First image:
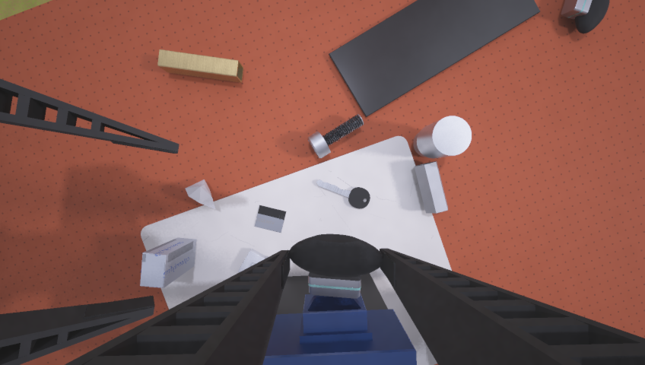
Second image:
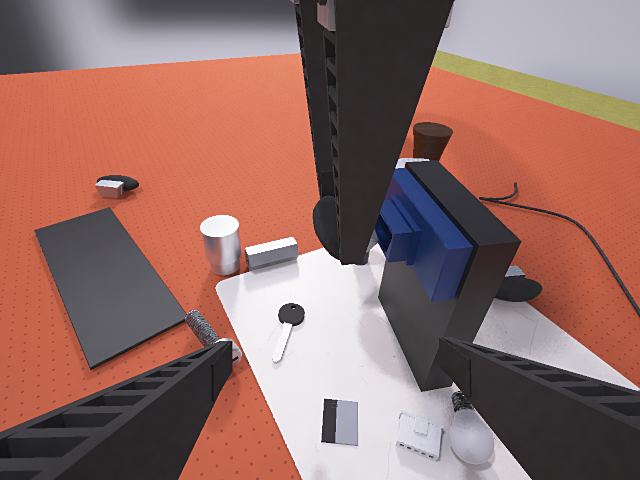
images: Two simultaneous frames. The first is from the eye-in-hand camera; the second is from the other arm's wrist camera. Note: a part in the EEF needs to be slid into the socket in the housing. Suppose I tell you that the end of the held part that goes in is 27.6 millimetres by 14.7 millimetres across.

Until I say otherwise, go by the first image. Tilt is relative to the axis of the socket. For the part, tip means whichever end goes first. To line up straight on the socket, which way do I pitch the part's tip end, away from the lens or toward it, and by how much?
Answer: Toward the lens, 20°

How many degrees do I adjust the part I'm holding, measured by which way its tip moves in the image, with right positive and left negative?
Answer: 2°

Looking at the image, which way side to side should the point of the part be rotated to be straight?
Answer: Right

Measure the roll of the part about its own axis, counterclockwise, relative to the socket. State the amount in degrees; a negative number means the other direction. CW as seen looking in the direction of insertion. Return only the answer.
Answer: -7
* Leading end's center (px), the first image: (334, 286)
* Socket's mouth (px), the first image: (333, 301)
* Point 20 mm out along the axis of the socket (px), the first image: (332, 266)
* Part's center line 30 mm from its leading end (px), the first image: (335, 242)
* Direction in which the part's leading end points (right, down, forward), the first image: [0.01, 0.93, 0.36]
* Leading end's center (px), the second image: (367, 233)
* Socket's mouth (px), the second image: (380, 230)
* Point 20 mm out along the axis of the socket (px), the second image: (347, 234)
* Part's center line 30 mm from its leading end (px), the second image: (320, 222)
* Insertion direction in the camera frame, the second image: [0.98, -0.09, 0.18]
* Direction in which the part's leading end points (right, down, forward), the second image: [0.91, 0.20, 0.36]
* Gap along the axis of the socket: 7.5 mm
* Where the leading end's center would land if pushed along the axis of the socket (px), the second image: (379, 232)
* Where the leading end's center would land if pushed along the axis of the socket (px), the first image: (335, 299)
